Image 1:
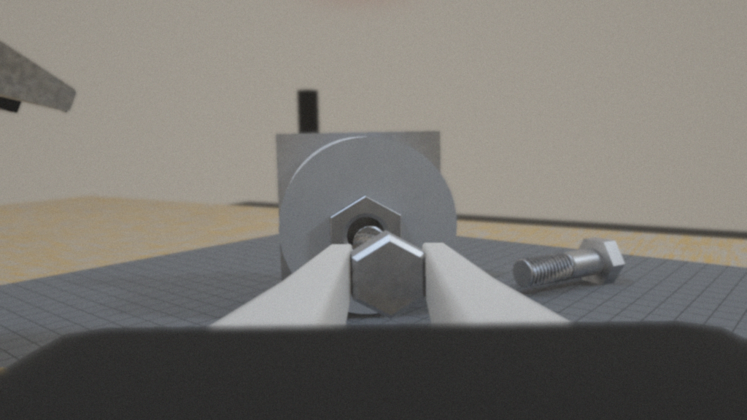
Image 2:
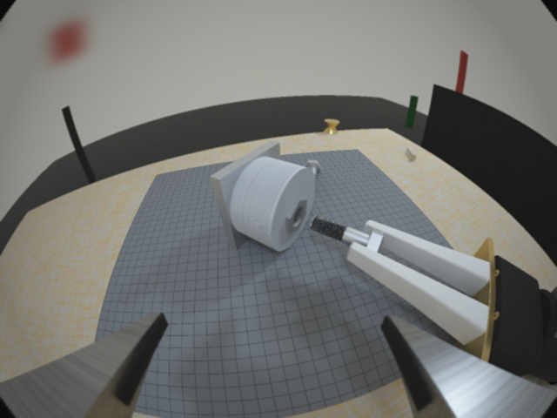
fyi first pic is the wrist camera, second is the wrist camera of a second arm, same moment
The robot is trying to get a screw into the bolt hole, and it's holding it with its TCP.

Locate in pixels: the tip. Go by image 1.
[370, 243]
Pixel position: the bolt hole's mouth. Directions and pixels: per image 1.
[366, 236]
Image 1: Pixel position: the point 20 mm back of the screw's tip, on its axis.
[377, 255]
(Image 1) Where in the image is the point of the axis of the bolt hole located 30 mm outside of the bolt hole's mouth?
[375, 253]
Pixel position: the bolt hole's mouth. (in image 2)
[298, 216]
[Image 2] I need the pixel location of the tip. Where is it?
[313, 222]
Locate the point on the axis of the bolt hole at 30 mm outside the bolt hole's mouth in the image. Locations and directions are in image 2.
[337, 231]
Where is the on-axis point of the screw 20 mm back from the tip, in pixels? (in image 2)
[339, 232]
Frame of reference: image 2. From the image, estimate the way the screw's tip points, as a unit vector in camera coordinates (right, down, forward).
[-0.83, -0.33, 0.44]
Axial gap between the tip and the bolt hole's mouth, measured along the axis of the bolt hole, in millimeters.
11.6 mm
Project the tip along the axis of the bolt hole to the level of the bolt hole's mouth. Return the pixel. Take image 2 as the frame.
[299, 216]
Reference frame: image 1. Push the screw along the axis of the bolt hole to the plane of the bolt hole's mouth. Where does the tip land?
[367, 237]
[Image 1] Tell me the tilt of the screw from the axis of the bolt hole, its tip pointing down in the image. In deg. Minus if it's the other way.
0
